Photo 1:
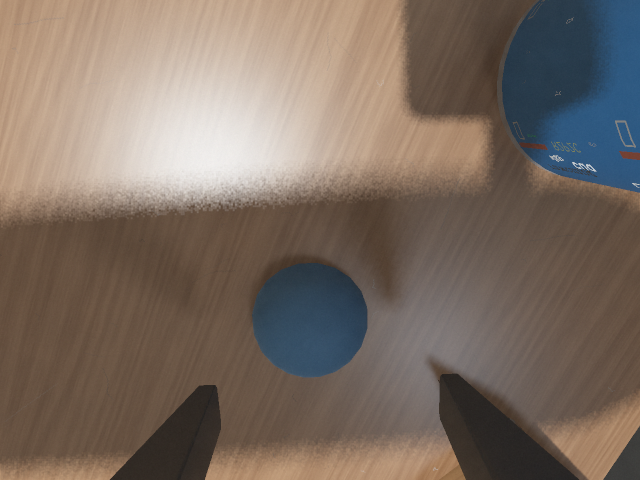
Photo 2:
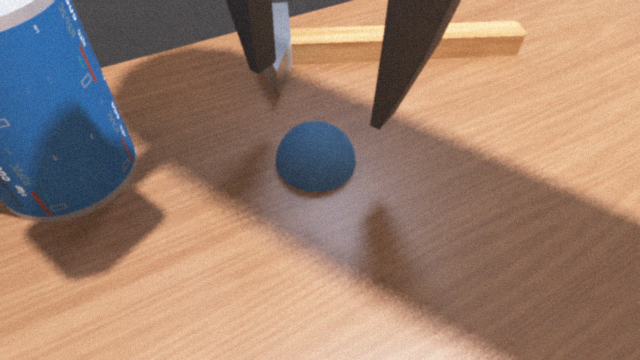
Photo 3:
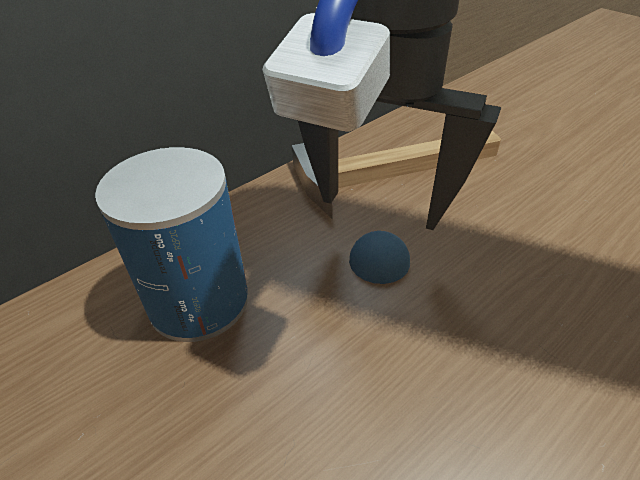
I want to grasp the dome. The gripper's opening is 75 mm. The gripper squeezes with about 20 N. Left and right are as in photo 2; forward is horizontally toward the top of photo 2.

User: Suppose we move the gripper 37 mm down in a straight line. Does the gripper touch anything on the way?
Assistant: No.
